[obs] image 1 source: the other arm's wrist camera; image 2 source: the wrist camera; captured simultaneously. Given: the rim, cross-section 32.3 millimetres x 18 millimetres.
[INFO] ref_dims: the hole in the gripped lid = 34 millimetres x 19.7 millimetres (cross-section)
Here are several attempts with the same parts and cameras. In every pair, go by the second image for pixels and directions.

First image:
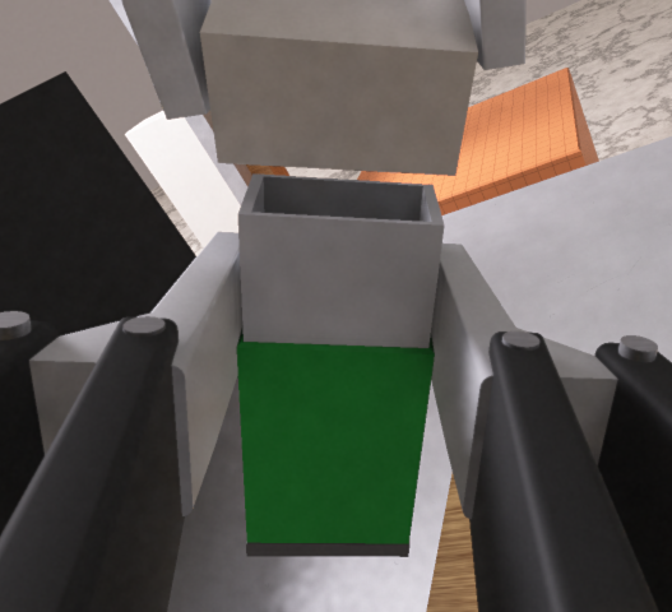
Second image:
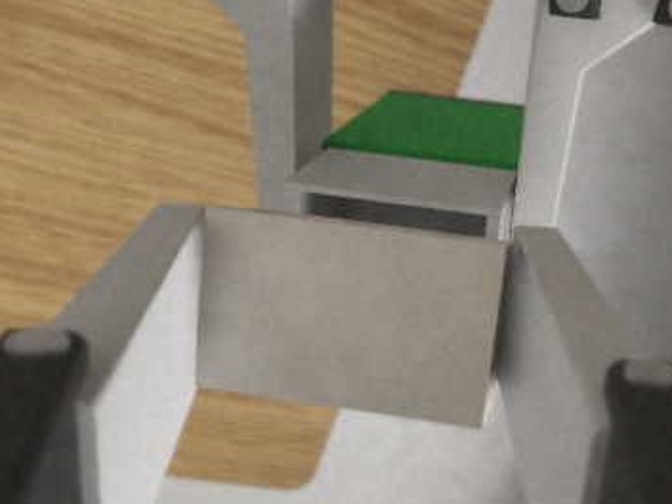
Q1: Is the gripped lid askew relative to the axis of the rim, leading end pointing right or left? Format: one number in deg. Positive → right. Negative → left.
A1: -1.9

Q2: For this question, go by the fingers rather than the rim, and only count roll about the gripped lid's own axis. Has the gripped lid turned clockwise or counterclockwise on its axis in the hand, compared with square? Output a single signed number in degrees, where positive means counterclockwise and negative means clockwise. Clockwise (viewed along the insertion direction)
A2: -3.6

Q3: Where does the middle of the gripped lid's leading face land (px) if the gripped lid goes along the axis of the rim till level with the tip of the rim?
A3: [392, 278]

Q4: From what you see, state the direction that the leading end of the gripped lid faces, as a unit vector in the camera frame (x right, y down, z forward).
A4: [0.12, -0.08, 0.99]

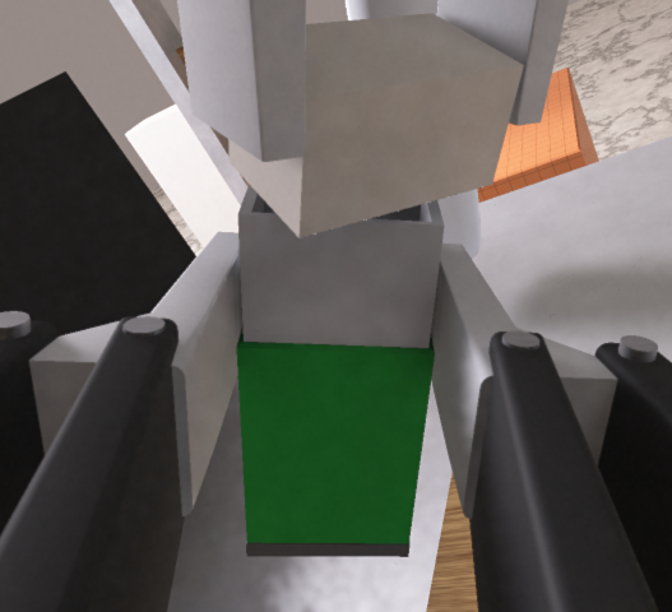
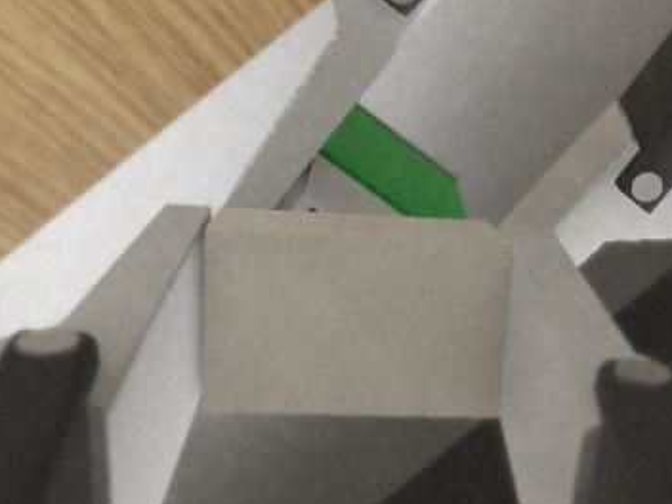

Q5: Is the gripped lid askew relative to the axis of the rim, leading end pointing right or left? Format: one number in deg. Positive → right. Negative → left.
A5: -3.3

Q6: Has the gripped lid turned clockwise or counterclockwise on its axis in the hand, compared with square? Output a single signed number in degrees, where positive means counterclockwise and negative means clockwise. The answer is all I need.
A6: 0.3

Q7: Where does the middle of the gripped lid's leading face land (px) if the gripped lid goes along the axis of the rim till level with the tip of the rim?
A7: [352, 278]

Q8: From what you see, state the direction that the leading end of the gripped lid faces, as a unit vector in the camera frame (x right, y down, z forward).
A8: [-0.14, -0.22, 0.97]
